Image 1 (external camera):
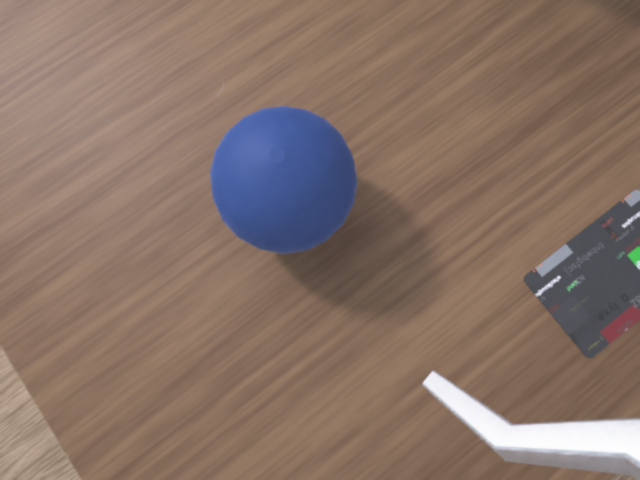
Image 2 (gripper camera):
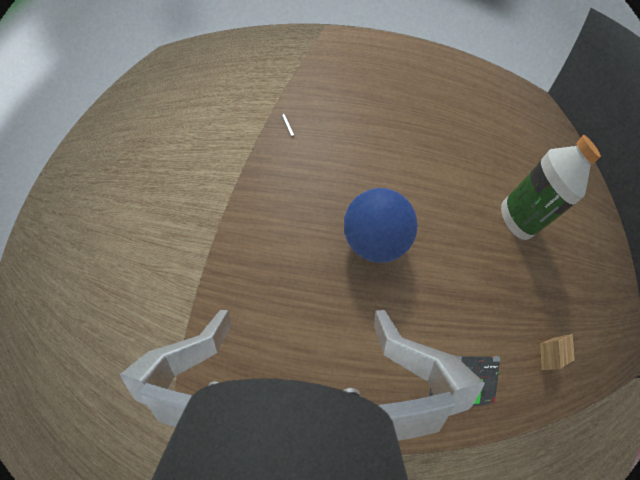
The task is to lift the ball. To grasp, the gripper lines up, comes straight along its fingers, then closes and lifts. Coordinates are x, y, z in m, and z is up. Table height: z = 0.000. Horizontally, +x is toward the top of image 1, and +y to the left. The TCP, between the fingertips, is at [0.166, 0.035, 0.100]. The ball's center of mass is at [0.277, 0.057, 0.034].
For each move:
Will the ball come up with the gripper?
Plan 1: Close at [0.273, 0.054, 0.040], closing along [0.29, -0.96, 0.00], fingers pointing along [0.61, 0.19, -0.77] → Yes
